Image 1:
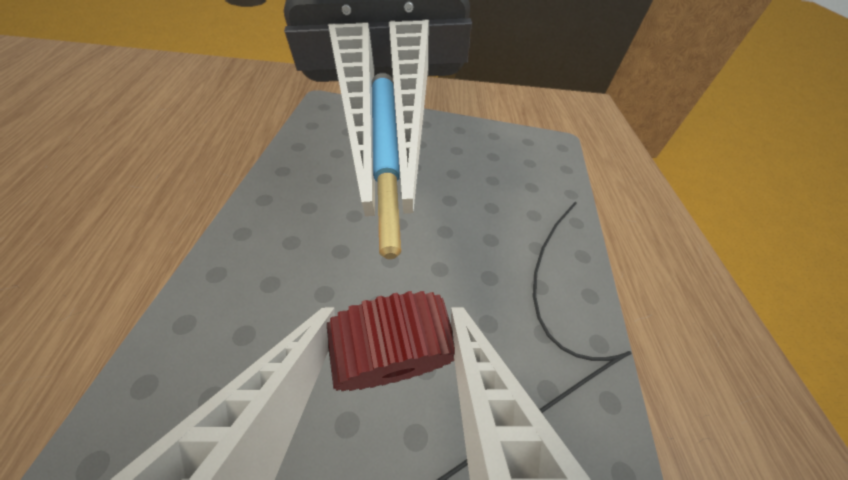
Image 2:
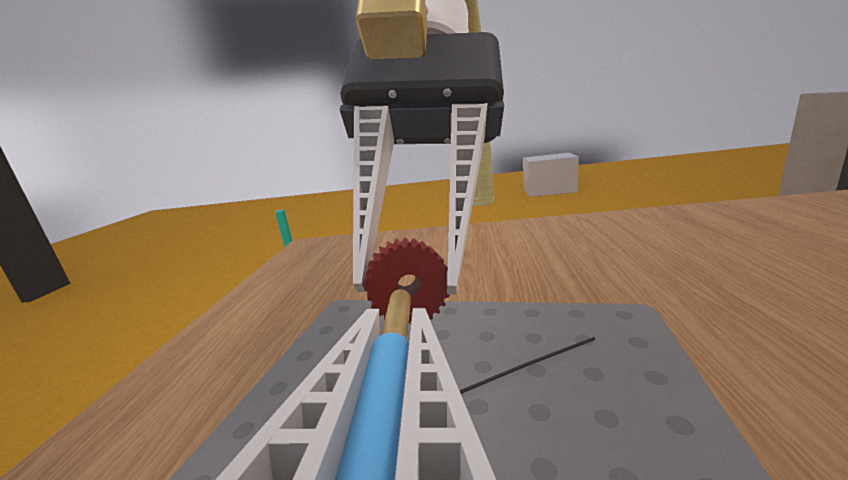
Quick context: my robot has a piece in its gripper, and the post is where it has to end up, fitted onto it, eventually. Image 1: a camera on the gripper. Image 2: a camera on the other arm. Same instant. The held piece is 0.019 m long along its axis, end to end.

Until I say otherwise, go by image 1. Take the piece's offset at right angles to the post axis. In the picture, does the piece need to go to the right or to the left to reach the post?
It needs to go to the right.
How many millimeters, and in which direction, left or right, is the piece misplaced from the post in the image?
2.2 mm, left
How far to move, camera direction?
3.4 mm toward the camera.
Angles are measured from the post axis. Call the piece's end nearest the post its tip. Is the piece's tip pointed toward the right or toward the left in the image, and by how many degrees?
Toward the left, 10°
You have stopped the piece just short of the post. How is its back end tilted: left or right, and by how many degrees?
Right, 10°
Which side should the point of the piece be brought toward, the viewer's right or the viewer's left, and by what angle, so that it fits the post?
The viewer's right, 10°
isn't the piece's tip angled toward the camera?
yes
